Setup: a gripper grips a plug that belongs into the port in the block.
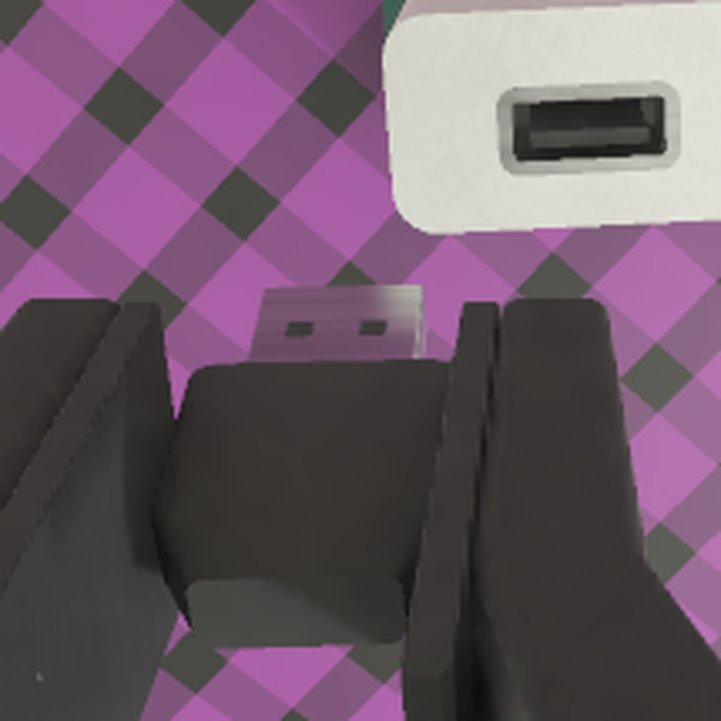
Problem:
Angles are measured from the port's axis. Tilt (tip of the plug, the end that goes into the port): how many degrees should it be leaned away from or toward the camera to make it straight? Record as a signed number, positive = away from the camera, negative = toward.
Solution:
16°
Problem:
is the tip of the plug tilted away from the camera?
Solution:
no
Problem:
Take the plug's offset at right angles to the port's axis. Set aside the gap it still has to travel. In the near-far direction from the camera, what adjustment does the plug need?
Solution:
Move it nearer the camera.
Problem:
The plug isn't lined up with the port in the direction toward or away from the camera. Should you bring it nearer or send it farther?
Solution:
Nearer
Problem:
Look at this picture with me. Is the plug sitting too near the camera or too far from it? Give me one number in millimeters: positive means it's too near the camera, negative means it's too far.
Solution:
-13.9 mm
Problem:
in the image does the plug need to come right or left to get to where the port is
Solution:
right
